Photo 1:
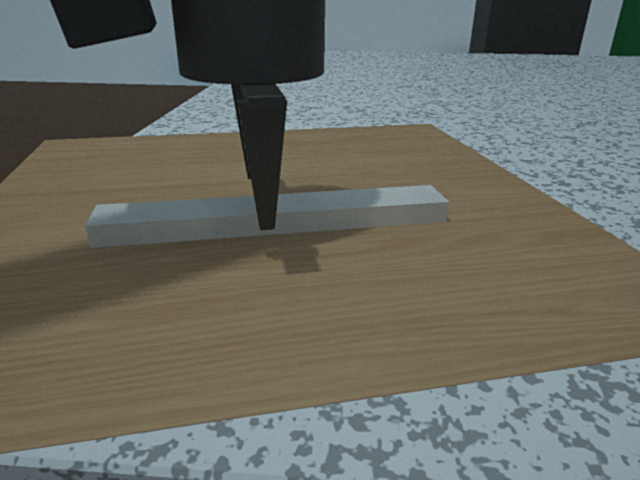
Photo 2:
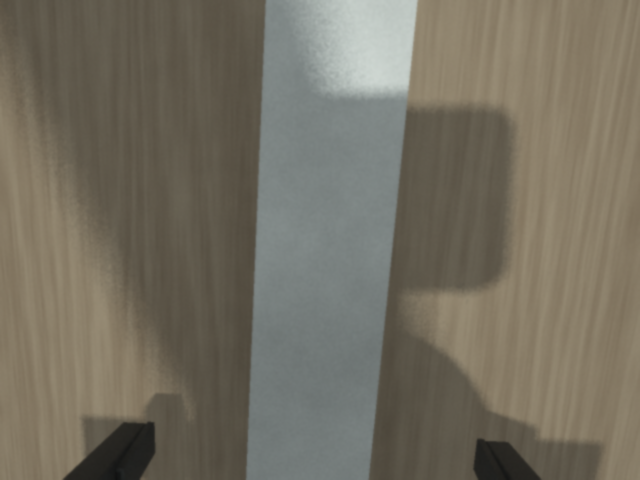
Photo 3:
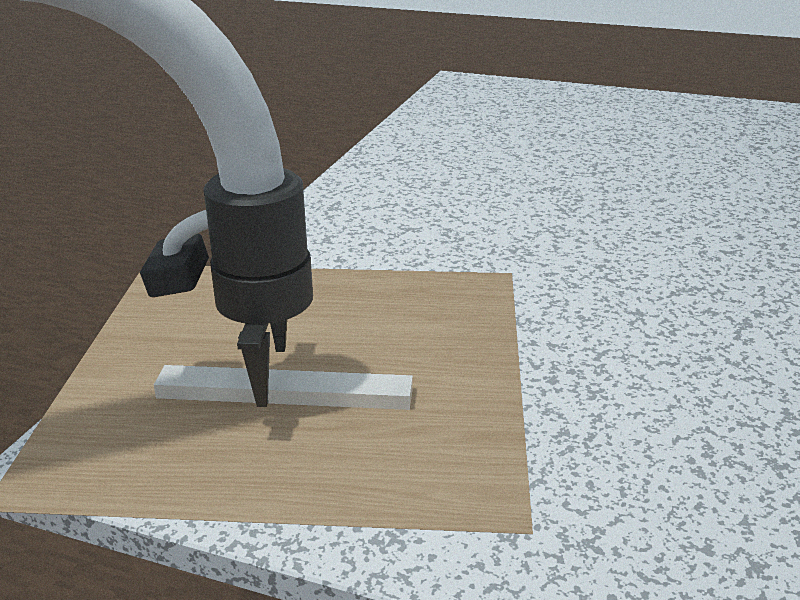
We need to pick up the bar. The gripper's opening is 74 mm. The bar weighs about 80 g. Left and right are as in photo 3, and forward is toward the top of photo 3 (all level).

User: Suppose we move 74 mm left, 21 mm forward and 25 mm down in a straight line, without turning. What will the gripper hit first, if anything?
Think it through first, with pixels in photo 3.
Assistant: Path of the gripper's tip: (272, 376) to (193, 386)
Height above the table: 16 mm to -9 mm
After 54 mm, a finger hits the table at (224, 359).
Answer: The table
